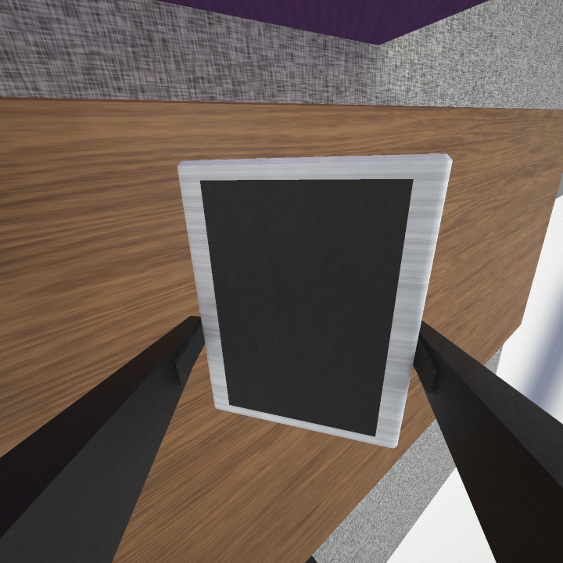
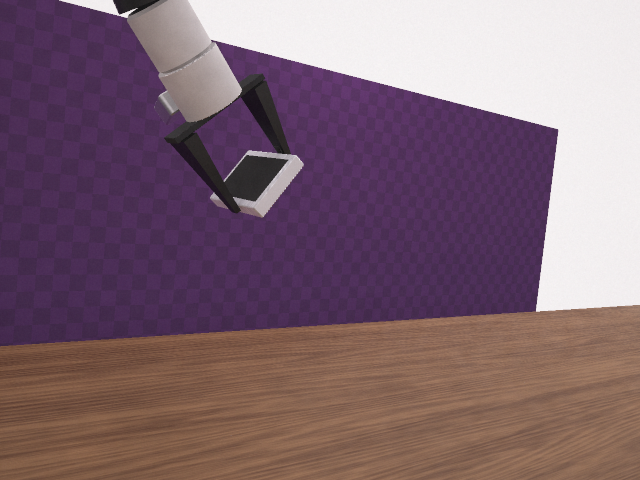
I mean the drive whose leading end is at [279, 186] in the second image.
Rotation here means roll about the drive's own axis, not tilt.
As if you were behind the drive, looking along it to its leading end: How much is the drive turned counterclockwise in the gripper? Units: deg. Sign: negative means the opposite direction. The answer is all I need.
-12
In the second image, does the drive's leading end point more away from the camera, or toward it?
Toward
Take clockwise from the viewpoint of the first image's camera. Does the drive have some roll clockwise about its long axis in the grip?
Yes
